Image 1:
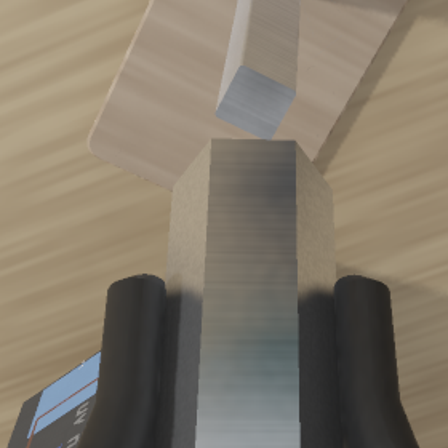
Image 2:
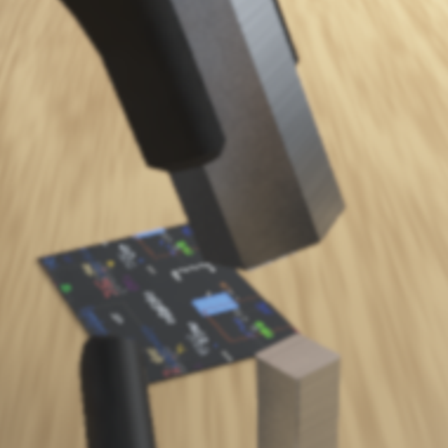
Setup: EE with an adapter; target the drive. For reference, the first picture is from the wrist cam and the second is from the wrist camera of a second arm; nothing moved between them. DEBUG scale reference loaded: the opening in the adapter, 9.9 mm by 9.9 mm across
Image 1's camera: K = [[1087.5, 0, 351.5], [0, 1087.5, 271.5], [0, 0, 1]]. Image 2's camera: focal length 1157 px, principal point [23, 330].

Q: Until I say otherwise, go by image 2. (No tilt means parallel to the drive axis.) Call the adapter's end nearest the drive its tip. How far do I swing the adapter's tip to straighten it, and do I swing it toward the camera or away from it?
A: 4.8°, away from the camera
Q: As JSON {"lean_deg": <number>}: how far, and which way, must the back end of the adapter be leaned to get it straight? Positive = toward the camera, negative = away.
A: {"lean_deg": 4.8}
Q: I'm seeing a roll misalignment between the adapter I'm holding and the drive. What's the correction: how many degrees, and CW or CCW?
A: 25.1° CW
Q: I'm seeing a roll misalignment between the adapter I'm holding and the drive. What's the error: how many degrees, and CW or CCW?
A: 25.1° CCW
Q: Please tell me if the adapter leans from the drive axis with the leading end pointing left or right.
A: right
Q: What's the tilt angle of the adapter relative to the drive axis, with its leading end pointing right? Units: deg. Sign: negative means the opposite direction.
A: 19.2
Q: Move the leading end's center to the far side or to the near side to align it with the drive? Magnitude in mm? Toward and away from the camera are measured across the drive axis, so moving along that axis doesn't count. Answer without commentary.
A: 0 mm
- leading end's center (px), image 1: [253, 186]
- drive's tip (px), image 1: [255, 103]
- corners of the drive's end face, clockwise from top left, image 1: [240, 63], [297, 91], [269, 142], [213, 115]
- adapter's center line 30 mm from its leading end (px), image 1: [249, 370]
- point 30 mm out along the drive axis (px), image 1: [243, 197]
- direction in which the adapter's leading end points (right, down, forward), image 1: [-0.04, -0.79, 0.62]
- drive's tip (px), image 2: [298, 355]
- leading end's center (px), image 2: [275, 236]
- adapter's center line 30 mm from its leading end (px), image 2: [201, 47]
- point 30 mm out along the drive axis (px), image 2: [299, 177]
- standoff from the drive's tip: 20 mm
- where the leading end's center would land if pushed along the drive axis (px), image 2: [275, 353]
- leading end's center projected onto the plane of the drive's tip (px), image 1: [260, 124]
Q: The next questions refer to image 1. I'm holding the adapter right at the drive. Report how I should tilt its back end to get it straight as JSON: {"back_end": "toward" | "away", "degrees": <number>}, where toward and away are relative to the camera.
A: {"back_end": "toward", "degrees": 19.4}
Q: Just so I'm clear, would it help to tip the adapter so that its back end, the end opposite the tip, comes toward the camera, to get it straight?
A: Yes
